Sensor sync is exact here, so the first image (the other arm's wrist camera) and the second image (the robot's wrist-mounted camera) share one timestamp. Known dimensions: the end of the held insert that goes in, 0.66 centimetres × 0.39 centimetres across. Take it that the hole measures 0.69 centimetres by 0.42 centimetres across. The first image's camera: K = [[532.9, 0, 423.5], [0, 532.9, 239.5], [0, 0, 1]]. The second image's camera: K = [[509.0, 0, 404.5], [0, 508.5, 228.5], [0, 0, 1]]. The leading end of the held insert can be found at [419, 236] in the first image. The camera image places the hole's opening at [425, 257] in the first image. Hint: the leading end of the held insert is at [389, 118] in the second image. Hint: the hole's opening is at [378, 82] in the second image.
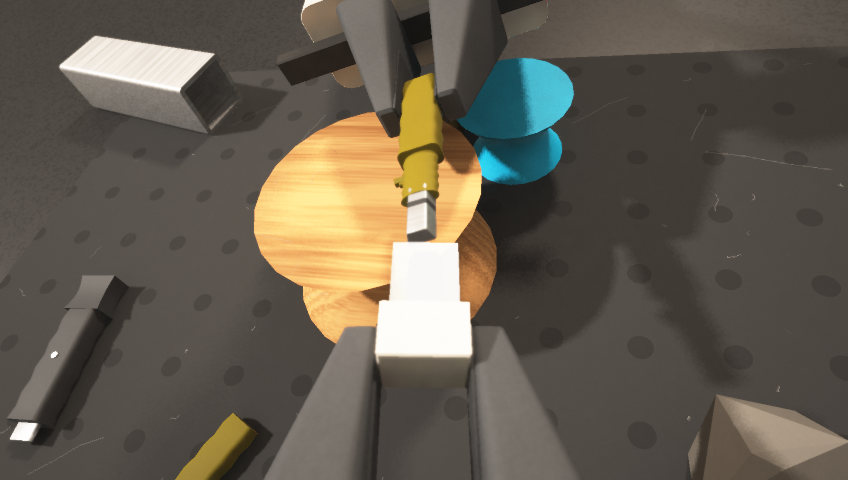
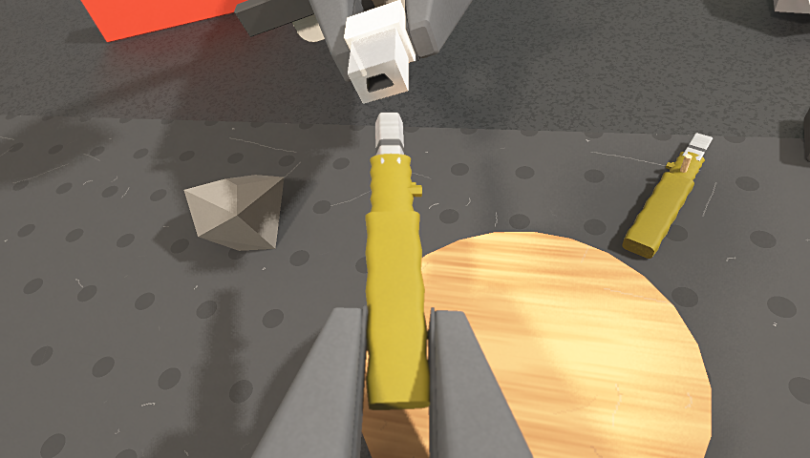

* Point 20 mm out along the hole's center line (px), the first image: [426, 184]
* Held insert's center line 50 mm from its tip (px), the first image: [421, 114]
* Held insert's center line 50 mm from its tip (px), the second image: [395, 315]
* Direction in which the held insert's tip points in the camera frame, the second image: [-0.04, -0.85, 0.52]
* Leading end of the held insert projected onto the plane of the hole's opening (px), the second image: [390, 94]
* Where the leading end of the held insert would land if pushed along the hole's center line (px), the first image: [418, 270]

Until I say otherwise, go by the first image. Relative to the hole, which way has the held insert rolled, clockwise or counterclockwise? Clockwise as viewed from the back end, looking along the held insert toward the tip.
Clockwise

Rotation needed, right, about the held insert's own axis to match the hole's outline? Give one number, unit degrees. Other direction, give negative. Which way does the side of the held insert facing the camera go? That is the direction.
21

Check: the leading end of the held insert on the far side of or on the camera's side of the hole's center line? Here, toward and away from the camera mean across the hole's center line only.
Far side

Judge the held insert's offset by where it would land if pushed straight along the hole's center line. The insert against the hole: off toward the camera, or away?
away

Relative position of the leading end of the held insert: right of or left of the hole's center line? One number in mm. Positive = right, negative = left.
-1.3

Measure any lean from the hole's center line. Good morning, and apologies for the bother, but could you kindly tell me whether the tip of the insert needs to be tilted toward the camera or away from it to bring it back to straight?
Away

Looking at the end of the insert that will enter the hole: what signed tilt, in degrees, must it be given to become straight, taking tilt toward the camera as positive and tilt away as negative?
-7°

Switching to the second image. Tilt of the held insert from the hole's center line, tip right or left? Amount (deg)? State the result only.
Left, 4°

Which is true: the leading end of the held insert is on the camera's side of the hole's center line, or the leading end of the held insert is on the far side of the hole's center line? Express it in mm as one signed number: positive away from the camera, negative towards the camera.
3.4

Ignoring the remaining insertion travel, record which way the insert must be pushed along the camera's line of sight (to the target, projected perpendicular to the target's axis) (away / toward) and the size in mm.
Toward, 3.4 mm

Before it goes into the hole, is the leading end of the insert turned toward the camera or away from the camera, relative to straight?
toward
